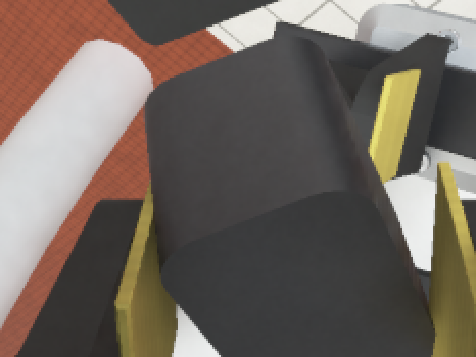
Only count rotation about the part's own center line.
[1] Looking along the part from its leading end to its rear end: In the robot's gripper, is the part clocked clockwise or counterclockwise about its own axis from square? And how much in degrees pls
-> 19 degrees clockwise
